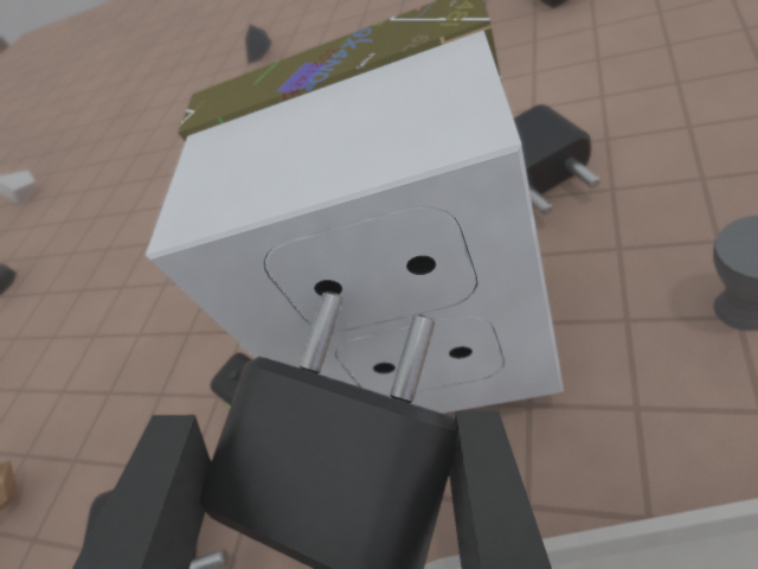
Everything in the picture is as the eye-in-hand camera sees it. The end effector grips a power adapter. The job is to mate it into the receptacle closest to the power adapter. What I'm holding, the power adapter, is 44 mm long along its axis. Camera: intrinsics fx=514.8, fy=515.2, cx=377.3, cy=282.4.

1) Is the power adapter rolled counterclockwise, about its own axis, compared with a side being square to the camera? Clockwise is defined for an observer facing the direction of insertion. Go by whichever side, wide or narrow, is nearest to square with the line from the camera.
yes
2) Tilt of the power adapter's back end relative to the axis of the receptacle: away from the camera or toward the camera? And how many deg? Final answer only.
away, 28°
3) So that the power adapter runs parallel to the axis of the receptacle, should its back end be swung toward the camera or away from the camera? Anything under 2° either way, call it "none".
toward
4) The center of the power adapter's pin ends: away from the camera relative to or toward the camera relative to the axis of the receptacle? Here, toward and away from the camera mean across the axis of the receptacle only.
away
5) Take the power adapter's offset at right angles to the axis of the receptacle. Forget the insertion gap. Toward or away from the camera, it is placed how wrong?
Too far away from the camera
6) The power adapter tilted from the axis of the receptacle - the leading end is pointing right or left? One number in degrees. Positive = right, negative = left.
19
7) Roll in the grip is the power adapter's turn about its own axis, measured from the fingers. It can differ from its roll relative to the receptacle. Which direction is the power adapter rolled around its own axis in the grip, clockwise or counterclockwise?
counterclockwise
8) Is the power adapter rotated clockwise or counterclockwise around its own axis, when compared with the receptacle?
clockwise
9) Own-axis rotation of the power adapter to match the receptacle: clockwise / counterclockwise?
counterclockwise
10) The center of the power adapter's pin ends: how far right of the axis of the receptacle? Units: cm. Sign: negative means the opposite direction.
0.07
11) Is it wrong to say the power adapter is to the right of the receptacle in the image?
No
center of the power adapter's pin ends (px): [377, 305]
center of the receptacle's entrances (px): [373, 277]
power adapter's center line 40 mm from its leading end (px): [310, 522]
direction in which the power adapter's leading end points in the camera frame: [0.29, -0.94, 0.18]
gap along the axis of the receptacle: 0.51 cm
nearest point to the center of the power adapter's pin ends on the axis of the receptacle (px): [374, 298]
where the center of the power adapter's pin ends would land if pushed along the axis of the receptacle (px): [377, 284]
